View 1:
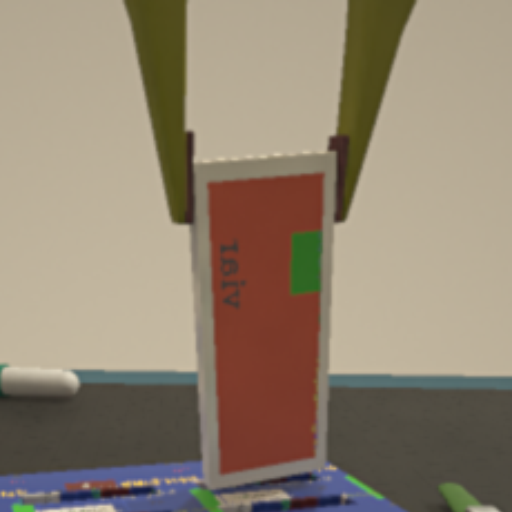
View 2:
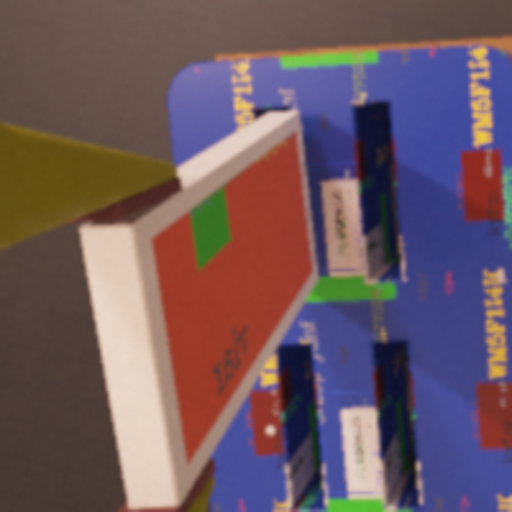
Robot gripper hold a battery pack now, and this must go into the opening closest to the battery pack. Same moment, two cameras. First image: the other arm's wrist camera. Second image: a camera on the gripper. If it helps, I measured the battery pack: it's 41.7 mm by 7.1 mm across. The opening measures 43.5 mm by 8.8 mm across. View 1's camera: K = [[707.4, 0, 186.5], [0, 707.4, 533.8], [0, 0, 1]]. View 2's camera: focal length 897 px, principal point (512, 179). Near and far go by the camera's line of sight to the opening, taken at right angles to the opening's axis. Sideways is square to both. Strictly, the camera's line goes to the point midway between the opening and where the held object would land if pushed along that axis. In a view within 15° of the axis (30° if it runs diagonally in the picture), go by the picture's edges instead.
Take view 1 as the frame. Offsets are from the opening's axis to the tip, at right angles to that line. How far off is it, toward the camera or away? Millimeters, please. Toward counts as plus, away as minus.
+4.2 mm

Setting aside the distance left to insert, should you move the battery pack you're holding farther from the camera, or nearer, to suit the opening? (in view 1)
Farther

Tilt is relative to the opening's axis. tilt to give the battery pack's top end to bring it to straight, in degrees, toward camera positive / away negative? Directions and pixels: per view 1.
-6°

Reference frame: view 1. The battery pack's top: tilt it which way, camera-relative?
Away from the camera.

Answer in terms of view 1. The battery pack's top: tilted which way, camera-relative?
Toward the camera.

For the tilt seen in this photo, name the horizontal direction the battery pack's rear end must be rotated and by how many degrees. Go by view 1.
Right, 4°

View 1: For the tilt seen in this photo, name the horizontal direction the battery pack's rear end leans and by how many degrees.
Left, 4°

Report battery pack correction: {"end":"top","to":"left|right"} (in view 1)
{"end":"top","to":"right"}

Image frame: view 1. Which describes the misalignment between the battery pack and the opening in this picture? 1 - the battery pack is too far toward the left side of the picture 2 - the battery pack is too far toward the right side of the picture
2

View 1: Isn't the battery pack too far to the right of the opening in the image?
Yes
